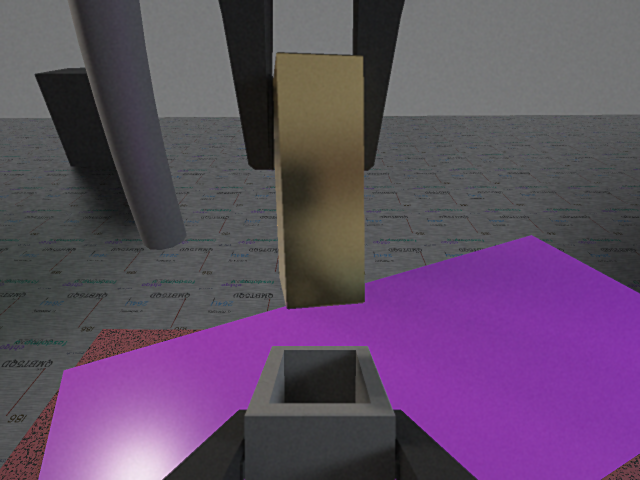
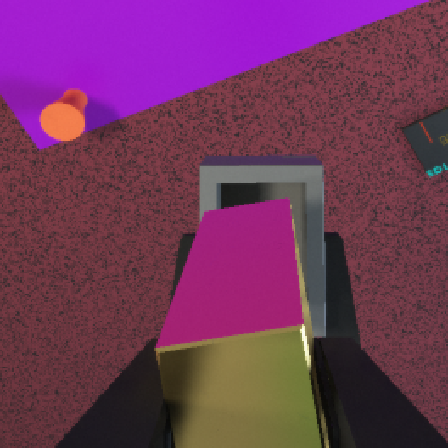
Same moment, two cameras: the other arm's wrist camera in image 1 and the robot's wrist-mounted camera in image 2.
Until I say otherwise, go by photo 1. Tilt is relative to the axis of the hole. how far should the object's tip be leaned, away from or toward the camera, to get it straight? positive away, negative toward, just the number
-6°

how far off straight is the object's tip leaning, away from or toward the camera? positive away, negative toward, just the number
+6°

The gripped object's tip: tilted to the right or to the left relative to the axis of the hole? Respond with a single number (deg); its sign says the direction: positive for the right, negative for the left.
1

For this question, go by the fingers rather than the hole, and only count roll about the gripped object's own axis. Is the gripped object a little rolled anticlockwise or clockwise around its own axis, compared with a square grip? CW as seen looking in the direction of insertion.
Anticlockwise

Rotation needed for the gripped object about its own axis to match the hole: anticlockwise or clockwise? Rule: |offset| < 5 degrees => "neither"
Clockwise

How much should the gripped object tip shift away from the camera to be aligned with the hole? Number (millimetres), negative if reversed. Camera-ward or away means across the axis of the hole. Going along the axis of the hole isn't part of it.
-2.0

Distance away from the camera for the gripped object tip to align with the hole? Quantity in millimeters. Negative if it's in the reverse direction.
-2.0
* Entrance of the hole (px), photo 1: [319, 372]
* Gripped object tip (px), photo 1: [316, 289]
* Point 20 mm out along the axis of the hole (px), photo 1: [319, 311]
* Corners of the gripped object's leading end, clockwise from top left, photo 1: [280, 278], [337, 275], [362, 303], [288, 309]
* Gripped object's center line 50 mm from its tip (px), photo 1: [312, 133]
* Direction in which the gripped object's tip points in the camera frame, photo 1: [0.03, 0.99, 0.14]
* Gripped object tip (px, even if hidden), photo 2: [258, 270]
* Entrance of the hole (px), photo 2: [261, 250]
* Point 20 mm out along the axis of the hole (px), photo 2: [262, 270]
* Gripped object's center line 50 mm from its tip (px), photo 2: [253, 385]
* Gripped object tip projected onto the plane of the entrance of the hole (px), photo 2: [258, 243]
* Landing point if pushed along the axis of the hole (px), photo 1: [316, 369]

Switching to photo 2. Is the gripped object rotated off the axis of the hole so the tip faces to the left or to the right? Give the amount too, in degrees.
Right, 1 degree
